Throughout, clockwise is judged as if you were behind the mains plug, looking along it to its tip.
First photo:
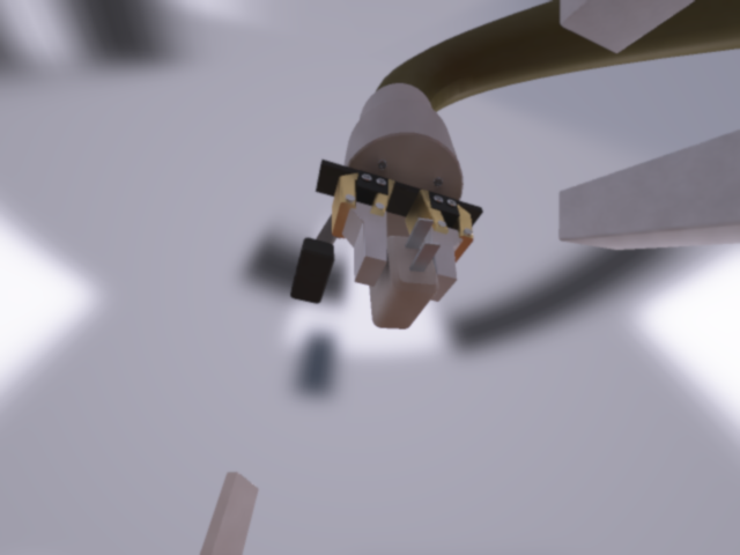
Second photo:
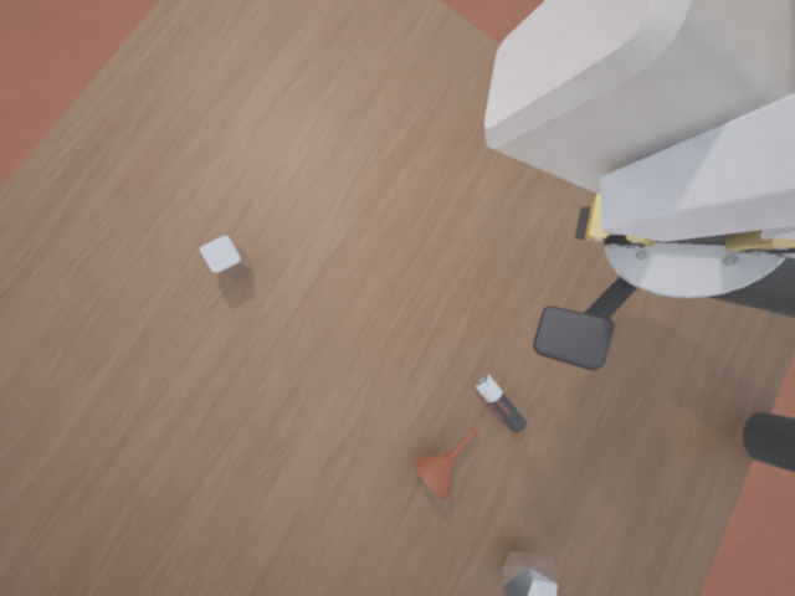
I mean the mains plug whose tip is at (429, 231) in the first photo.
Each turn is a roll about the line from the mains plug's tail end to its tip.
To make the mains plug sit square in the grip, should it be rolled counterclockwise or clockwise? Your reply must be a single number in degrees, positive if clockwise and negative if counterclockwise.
-8
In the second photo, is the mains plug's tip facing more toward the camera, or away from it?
Away
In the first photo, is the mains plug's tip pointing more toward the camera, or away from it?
Toward
